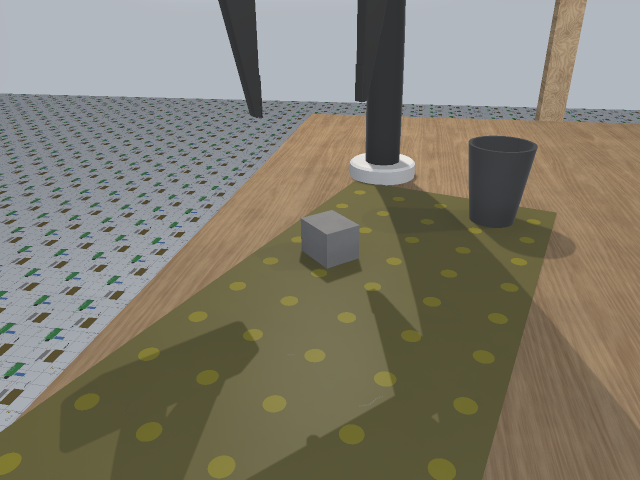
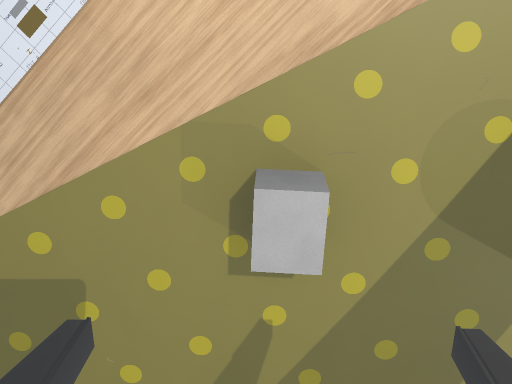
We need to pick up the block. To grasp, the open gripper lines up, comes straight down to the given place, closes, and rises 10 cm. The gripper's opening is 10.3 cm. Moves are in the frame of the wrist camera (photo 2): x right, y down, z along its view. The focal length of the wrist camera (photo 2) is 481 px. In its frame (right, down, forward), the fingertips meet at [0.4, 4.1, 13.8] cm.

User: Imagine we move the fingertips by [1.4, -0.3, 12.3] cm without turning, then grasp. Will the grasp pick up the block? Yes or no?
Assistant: Yes

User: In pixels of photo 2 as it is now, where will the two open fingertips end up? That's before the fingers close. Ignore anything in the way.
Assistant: [195, 260] and [385, 264]

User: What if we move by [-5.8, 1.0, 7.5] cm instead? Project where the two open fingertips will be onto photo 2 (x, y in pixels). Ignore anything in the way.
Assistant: [19, 305] and [250, 310]
